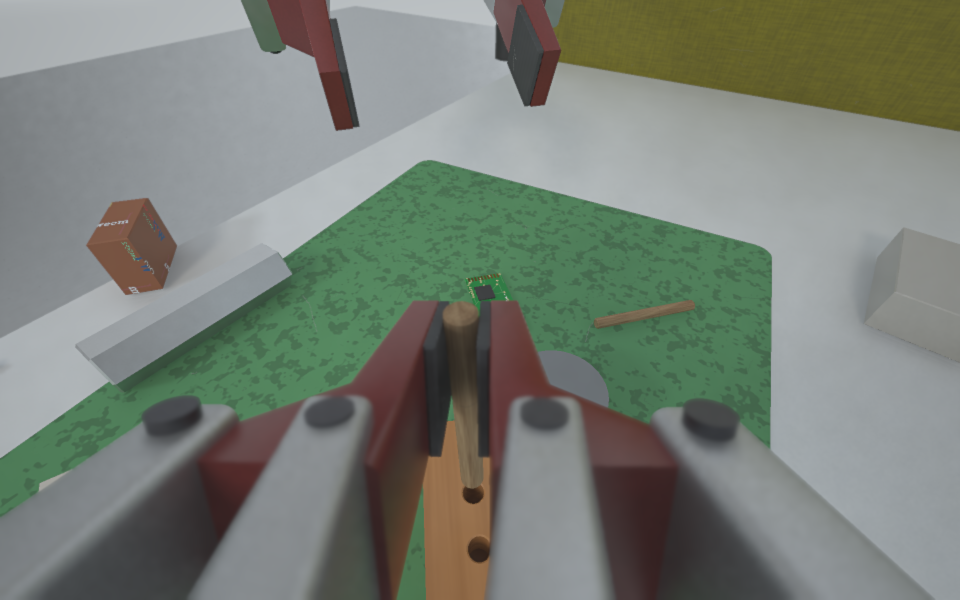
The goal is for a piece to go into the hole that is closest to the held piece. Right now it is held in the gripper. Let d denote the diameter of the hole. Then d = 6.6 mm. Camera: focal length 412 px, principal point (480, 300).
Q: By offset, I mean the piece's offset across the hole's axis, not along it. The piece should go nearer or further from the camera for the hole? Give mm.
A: Further, 5.4 mm.

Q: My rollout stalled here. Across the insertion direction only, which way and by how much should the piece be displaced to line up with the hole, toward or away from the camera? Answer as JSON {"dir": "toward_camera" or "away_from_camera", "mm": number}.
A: {"dir": "away_from_camera", "mm": 5.4}

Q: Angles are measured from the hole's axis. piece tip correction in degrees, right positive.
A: -2

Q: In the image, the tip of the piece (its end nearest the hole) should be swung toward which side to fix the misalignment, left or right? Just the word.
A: left

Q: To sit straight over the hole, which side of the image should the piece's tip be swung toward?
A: Left

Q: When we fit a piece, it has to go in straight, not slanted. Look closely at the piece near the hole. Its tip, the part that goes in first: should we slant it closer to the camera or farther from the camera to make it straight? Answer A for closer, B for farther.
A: B

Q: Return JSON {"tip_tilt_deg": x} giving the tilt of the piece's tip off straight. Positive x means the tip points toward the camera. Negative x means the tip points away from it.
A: {"tip_tilt_deg": 2}

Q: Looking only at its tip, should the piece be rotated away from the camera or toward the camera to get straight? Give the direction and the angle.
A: Away from the camera, 2°
